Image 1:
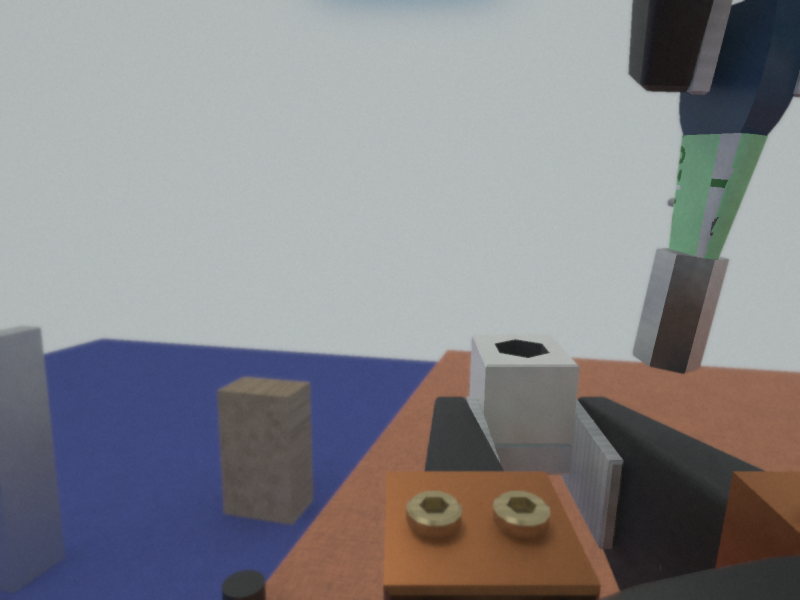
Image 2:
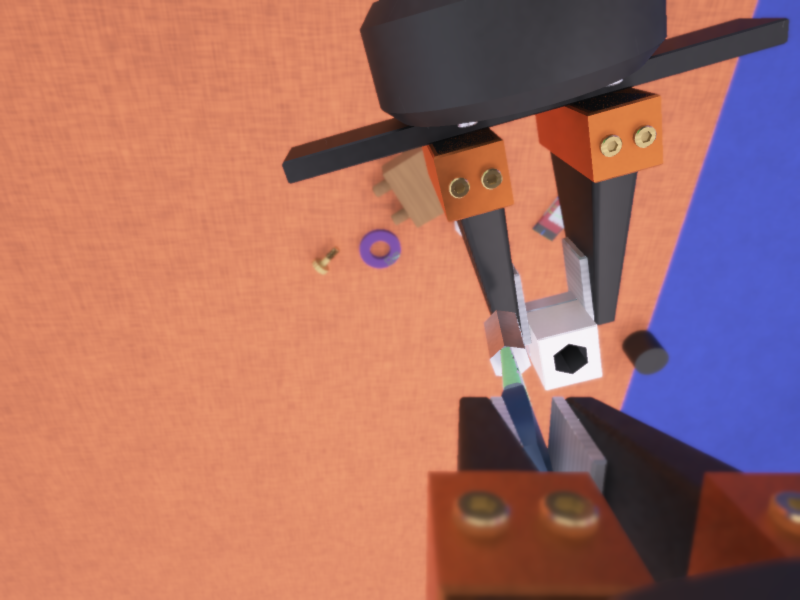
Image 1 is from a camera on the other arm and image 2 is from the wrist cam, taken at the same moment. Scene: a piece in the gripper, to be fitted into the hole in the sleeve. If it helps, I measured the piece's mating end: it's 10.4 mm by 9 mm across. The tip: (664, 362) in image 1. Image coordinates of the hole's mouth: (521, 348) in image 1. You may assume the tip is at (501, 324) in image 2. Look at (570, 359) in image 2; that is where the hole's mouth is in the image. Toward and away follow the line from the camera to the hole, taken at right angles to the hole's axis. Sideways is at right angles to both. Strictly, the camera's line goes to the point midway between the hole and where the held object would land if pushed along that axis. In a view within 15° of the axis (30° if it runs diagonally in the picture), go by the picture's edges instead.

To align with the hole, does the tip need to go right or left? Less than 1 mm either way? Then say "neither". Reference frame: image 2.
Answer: Right
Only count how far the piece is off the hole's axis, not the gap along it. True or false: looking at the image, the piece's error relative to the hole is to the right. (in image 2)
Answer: False
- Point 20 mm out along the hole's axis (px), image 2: (595, 399)
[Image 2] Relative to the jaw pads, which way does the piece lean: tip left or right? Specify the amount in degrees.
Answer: Right, 2 deg
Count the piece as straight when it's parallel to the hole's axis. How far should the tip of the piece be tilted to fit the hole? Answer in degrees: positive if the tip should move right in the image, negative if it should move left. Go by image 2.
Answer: -6°
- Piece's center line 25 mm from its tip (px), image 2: (514, 378)
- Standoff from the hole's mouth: 5 mm
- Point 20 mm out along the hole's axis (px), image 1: (527, 252)
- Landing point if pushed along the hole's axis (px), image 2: (497, 315)
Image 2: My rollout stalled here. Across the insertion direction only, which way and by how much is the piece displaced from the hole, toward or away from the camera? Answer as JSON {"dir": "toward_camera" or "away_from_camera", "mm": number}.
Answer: {"dir": "toward_camera", "mm": 25}
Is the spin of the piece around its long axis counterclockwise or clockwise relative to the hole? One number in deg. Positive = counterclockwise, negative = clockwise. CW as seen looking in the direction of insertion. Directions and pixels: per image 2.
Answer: 7
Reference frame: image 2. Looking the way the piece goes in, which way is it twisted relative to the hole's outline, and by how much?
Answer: Counterclockwise, 7°
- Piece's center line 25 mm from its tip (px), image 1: (702, 211)
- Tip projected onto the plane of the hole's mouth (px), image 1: (661, 389)
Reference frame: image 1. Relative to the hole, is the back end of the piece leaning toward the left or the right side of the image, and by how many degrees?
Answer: Toward the right side, 6 degrees
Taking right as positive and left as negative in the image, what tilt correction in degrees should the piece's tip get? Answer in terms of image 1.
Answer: 6°
